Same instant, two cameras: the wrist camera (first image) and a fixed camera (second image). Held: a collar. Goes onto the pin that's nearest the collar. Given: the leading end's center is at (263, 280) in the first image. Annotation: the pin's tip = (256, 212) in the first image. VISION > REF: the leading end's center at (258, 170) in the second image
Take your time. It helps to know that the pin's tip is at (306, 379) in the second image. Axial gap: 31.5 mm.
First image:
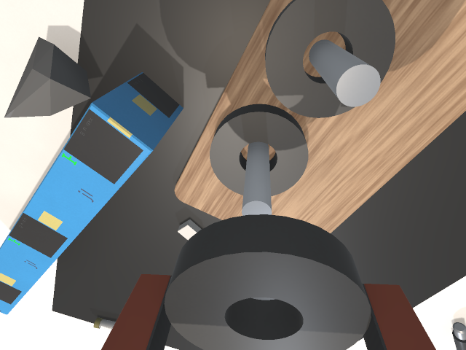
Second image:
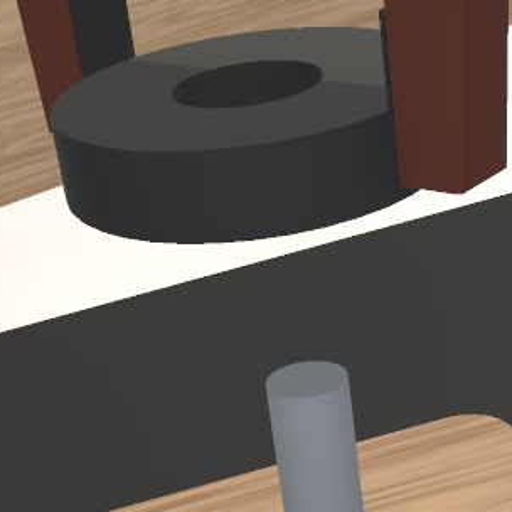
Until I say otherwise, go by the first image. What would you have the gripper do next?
It's lined up and straight, so push it straight on.
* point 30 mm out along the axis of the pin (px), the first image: (254, 278)
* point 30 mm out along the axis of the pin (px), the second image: (280, 179)
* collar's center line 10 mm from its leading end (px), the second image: (248, 97)
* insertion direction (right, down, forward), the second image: [0.12, 0.85, 0.51]
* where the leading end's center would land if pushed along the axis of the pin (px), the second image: (287, 379)
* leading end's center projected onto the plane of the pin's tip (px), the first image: (262, 210)
